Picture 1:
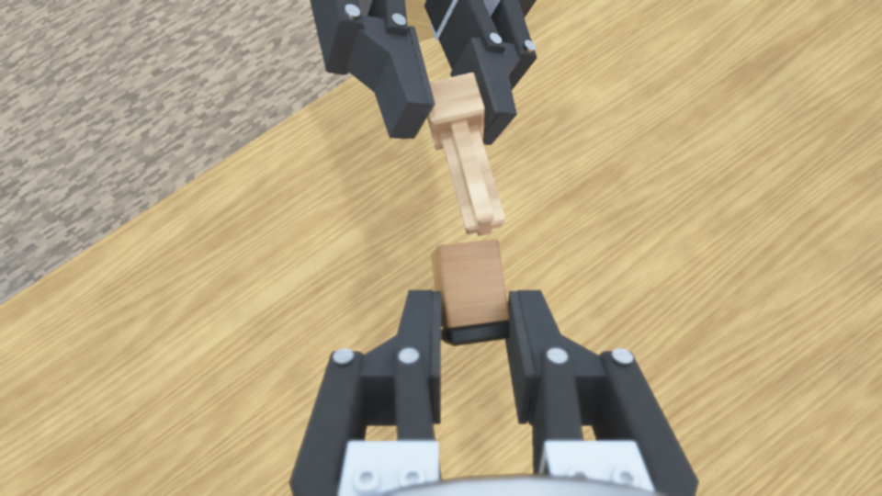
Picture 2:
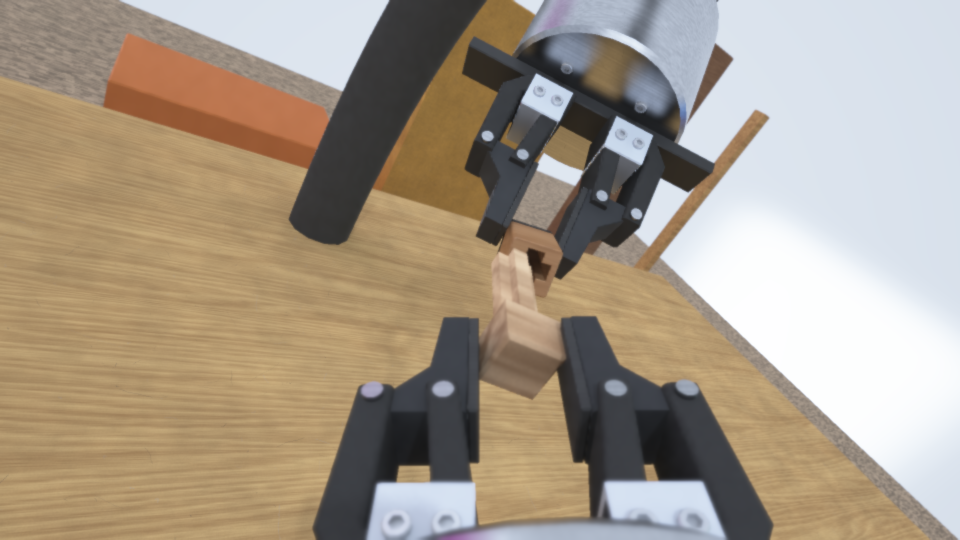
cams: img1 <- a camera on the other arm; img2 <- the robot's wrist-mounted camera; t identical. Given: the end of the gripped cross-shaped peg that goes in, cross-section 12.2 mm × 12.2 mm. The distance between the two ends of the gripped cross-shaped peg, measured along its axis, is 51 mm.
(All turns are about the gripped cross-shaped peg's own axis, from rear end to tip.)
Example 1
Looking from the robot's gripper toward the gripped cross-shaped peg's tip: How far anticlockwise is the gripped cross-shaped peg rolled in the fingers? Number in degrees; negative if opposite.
-28
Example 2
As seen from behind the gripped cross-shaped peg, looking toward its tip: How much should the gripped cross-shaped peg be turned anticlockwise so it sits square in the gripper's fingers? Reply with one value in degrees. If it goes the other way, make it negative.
28
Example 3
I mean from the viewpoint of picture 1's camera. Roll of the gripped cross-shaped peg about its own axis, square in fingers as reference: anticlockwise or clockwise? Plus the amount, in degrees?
Anticlockwise, 28°
